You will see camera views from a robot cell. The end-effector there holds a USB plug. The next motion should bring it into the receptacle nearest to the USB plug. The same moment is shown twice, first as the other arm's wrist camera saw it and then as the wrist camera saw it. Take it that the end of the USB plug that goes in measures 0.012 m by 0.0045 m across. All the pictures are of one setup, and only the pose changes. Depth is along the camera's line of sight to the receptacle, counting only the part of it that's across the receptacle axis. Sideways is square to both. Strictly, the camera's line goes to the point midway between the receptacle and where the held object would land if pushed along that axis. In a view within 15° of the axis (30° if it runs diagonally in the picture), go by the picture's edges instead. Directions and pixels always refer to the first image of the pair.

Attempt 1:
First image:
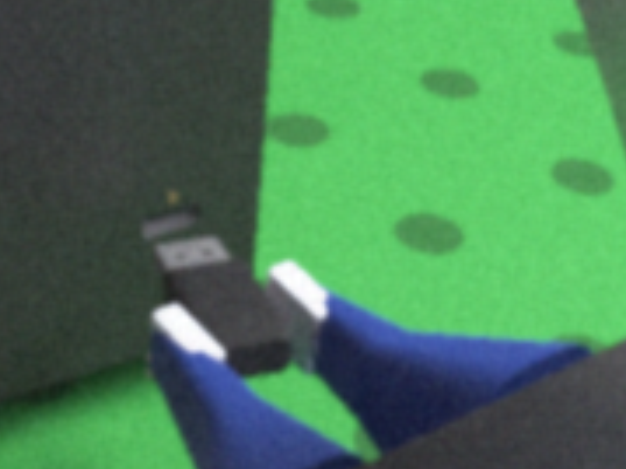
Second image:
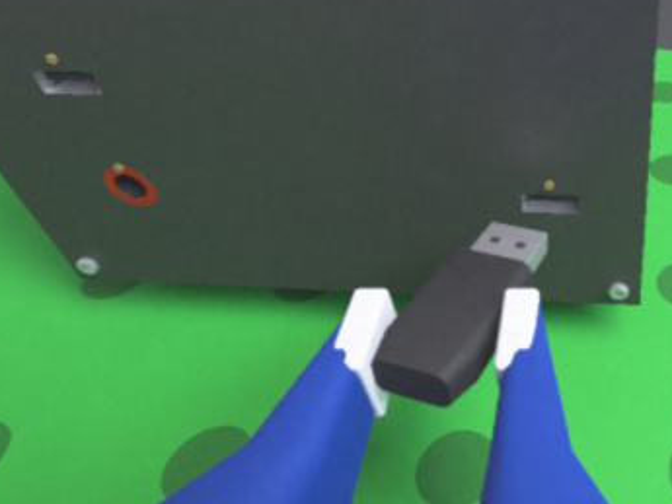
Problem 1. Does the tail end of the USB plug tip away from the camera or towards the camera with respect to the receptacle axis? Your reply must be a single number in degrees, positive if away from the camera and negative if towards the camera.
-15

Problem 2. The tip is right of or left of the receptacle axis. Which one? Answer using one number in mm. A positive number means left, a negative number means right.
2

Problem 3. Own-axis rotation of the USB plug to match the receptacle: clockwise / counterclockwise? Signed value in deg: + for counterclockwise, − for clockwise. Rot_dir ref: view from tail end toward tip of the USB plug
0

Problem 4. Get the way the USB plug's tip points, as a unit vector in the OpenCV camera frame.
[-0.17, -0.51, 0.84]

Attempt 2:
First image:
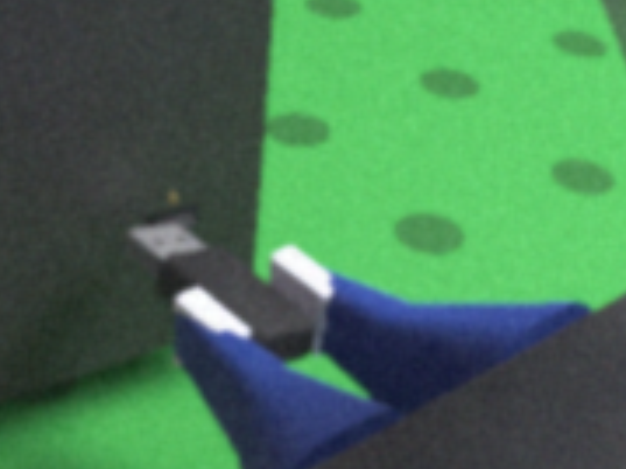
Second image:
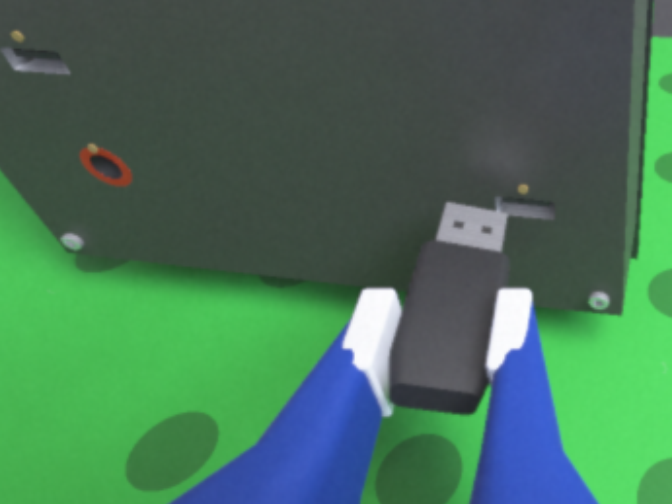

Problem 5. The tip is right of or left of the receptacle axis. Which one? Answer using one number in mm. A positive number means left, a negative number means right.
5

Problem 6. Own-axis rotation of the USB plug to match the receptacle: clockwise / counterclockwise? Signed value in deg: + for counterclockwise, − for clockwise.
15

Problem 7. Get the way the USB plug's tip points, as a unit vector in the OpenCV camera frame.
[-0.53, -0.53, 0.66]

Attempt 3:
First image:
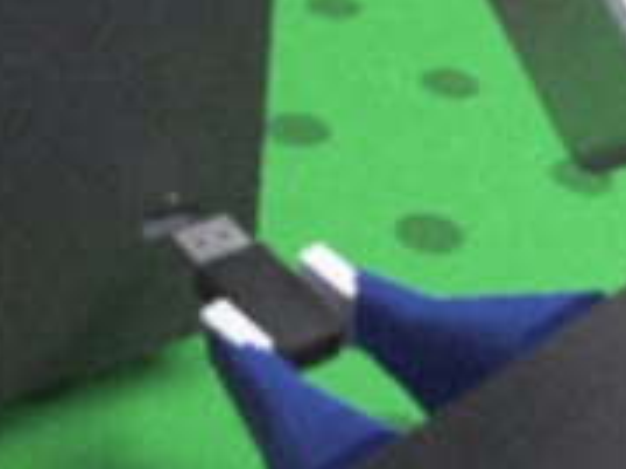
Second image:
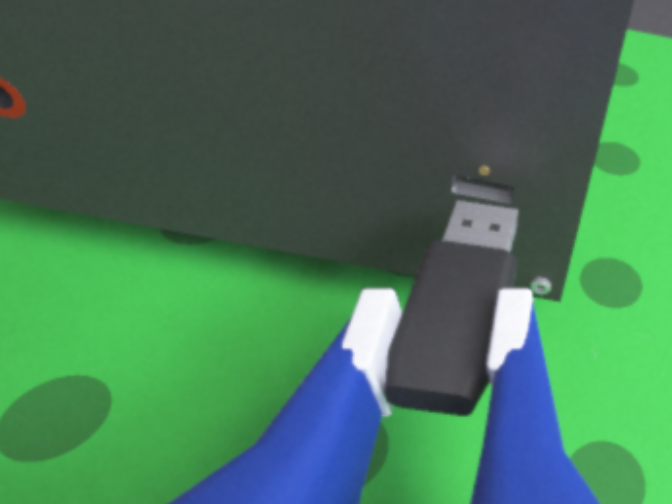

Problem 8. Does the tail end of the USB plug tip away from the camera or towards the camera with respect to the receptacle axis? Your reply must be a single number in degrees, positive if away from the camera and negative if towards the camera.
1

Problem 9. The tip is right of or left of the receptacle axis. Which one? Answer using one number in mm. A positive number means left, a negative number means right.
-2

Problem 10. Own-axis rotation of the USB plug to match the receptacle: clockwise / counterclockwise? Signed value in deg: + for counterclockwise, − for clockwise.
-3

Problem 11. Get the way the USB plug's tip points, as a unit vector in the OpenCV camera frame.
[-0.41, -0.59, 0.70]

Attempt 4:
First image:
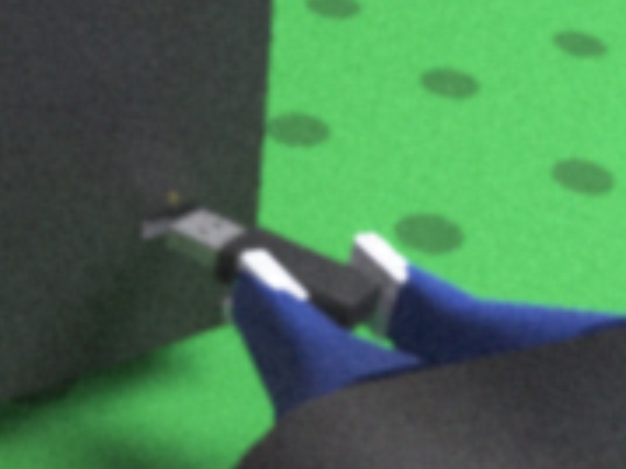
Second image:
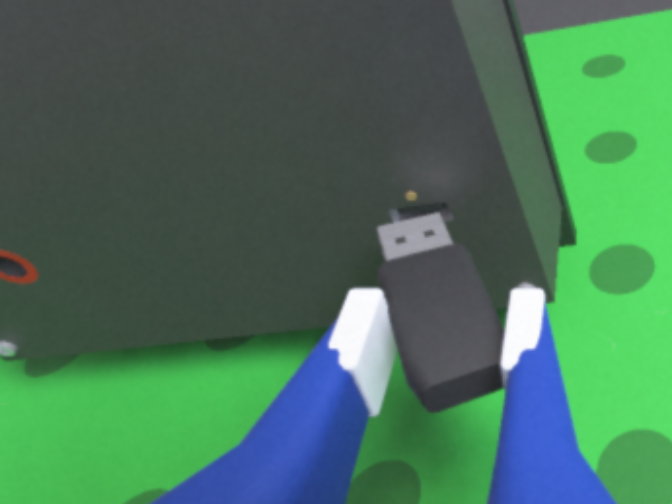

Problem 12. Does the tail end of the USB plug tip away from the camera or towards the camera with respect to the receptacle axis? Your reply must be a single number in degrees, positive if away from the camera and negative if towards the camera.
18

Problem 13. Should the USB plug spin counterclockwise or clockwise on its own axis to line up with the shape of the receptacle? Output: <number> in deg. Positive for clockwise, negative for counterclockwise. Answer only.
-14

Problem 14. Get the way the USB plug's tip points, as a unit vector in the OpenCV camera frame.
[-0.77, -0.41, 0.49]
